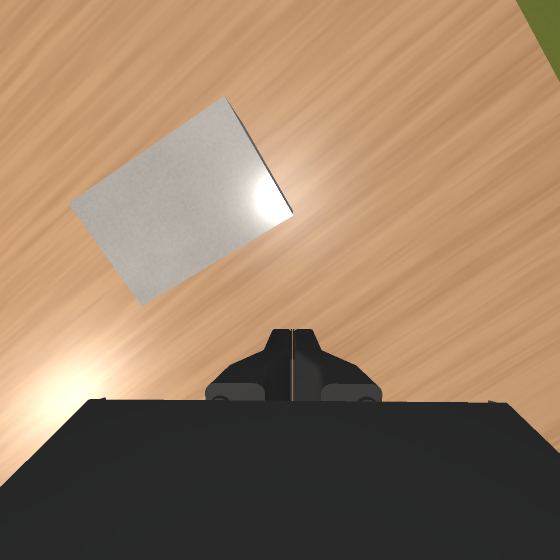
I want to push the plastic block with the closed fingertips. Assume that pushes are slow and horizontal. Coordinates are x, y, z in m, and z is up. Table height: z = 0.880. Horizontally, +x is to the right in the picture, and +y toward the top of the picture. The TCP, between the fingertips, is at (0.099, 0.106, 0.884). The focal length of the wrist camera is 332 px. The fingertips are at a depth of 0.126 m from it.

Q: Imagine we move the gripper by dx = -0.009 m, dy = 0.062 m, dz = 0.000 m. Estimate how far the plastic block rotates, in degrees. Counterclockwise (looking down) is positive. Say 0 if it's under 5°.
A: 44

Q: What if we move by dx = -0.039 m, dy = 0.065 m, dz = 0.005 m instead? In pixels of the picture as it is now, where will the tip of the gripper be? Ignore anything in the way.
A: (171, 175)

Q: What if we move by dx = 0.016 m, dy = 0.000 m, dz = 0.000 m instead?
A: (335, 357)
